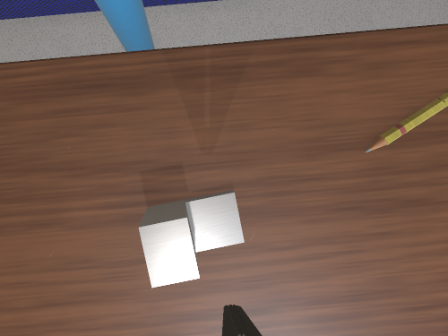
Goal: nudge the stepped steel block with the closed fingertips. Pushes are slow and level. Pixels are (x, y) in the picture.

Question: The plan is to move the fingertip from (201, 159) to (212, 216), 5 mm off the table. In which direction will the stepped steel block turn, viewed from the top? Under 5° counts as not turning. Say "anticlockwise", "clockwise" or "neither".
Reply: clockwise
